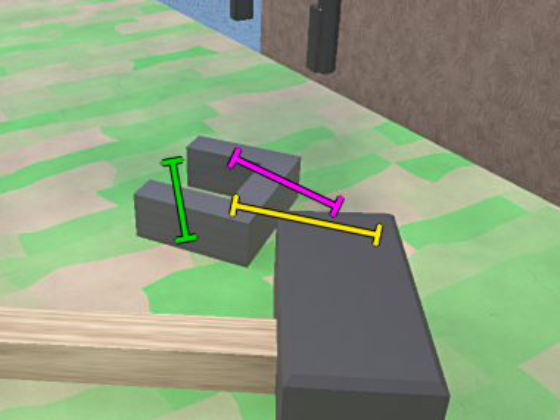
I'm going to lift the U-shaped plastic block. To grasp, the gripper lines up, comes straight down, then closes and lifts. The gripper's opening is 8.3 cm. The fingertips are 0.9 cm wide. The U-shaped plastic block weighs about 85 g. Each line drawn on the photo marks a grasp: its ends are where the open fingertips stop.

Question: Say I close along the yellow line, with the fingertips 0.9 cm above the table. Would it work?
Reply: Yes
